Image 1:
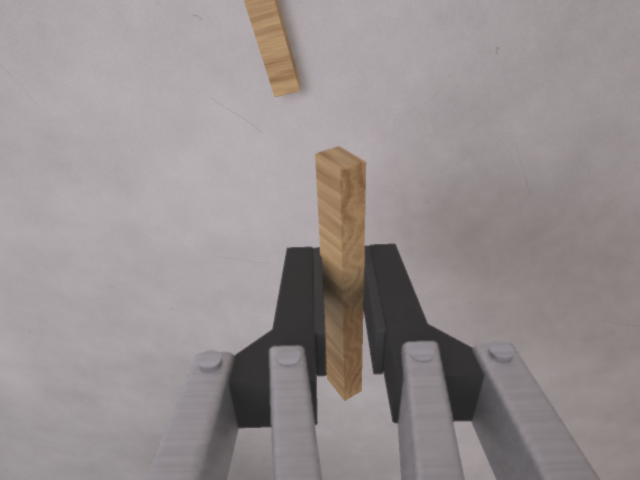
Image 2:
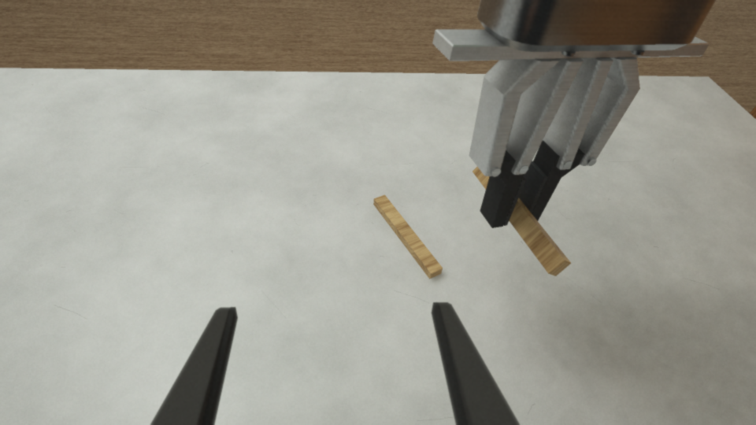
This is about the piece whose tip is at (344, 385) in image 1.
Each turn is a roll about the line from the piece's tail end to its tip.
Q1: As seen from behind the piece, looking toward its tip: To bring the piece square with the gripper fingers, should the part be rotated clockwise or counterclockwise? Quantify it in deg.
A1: 31 degrees clockwise
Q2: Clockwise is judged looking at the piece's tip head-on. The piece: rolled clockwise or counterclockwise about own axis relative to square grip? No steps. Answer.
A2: clockwise
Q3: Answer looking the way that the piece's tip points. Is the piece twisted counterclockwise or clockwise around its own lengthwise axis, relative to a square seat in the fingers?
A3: counterclockwise
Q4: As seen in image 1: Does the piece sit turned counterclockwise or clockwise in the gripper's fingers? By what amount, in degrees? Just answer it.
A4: 31 degrees counterclockwise
